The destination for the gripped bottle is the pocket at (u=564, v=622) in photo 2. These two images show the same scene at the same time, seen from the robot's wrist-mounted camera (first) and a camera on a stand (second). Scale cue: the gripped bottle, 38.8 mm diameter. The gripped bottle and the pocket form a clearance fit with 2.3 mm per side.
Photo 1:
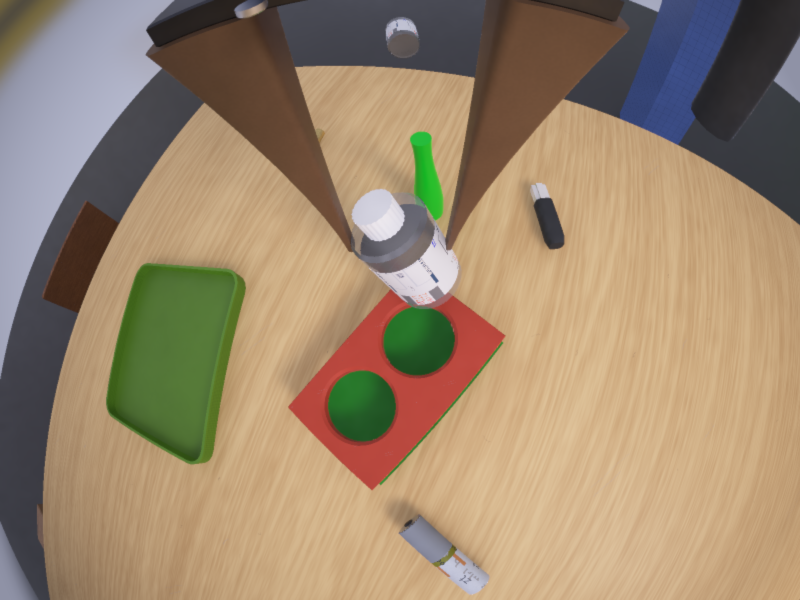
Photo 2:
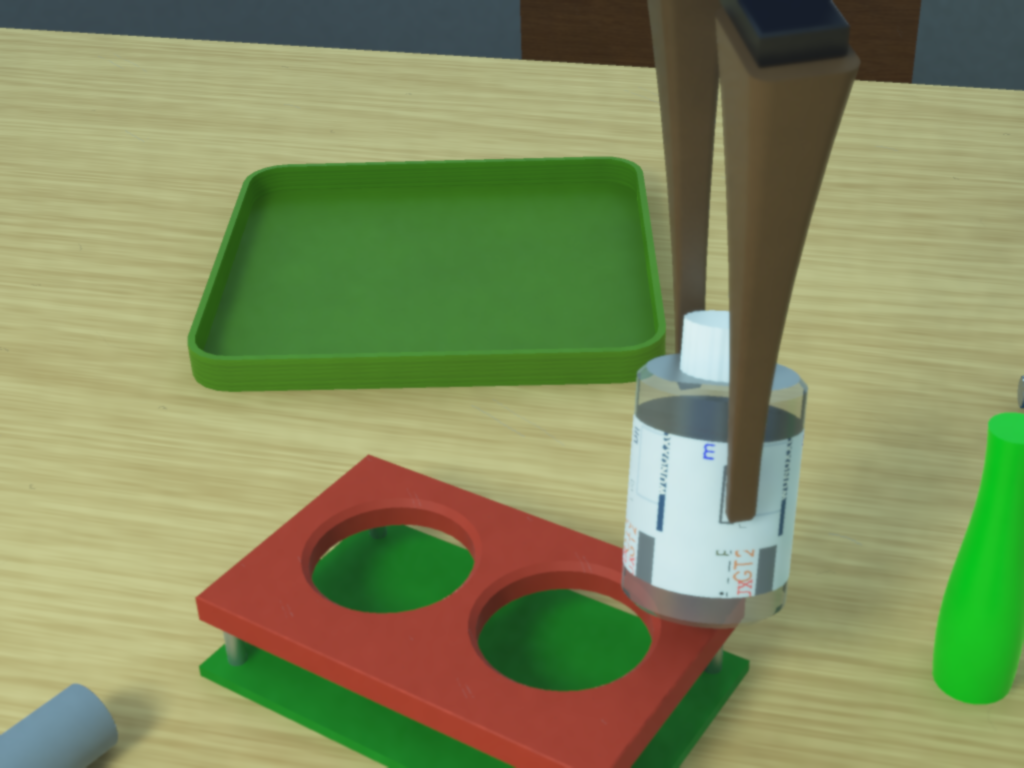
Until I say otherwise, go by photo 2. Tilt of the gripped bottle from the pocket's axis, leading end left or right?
Left
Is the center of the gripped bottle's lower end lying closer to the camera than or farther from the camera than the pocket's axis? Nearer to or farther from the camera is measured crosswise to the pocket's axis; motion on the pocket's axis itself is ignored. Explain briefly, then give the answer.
Photo 2: leading end at (702, 597), pocket at (564, 622)
Photo 1: leading end at (430, 279), pocket at (417, 337)
Let g be the gap along the axis, d the offset away from photo 2's camera, and s the offset to the right in photo 2
s ≈ 33.0 mm
In photo 2 it looks 5.4 mm out along the axis: 0.74 g + 0.67 d - 0.04 s = 5.4
In photo 1 it looks 21.6 mm across the axis (right is positive): -0.79 d + 0.61 s = 21.6
Solving: g = 10.8 mm, d = -1.9 mm
Answer: Closer
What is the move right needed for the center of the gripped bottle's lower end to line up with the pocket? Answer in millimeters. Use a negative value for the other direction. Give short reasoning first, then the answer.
Leading end at (702, 597), pocket at (564, 622)
Gap along the axis ≈ 10.5 mm
Pushed straight in, it lands at (700, 631)
Its miss has a component of 136.9 px right
Scale that way ≈ 4.15 px/mm
Offset = 136.9 / 4.15 = 33.0 mm
Answer: -33.0
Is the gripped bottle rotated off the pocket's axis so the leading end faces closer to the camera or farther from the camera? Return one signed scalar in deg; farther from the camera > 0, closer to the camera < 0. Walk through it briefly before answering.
If it were straight, the gripped bottle would be seen about 49° from end-on
It's seen about 68° from end-on
Its tail end leans 68 - 49 = 19° farther from the camera, so its leading end points closer to the camera
Answer: -19
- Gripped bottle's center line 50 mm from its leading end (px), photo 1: (390, 229)
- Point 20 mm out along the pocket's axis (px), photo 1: (413, 330)
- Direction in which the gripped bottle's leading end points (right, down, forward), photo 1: [0.43, 0.40, 0.81]
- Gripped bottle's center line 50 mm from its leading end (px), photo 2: (720, 394)
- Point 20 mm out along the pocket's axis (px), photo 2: (563, 558)
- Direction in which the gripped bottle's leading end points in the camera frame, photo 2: [-0.05, 0.96, 0.26]
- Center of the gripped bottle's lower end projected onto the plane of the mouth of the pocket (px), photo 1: (431, 285)
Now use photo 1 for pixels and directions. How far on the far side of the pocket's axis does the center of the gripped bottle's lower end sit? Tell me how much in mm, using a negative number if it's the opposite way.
+28.8
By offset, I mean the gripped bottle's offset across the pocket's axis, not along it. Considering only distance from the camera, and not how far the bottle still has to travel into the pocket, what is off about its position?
It is too far from the camera
